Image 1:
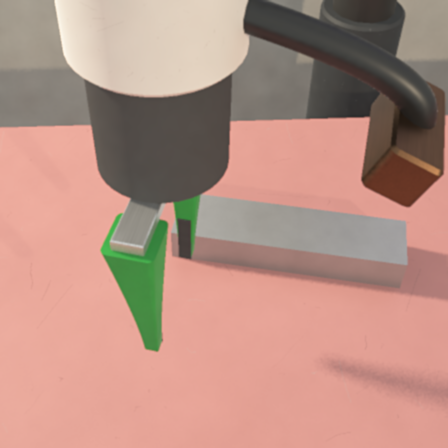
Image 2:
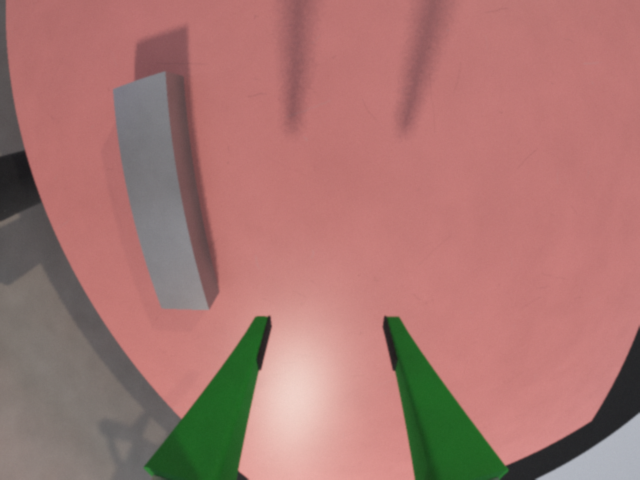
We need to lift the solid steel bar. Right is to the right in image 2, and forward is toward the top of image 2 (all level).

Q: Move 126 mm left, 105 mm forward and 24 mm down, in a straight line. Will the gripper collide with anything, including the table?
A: No
